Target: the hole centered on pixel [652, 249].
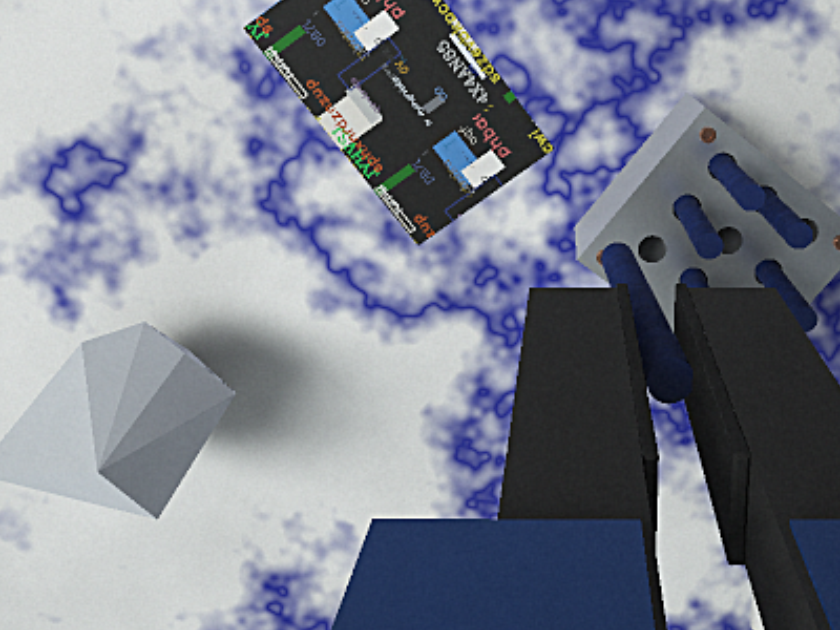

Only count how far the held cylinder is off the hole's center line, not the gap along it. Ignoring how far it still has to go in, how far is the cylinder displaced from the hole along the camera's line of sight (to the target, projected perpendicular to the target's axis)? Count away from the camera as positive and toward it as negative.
-22 mm
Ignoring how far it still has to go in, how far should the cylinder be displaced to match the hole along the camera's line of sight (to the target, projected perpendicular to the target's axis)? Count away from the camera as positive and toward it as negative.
+22 mm
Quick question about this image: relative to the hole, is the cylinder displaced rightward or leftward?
It's displaced leftward.
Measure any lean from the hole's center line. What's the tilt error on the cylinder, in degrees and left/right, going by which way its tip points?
4° left
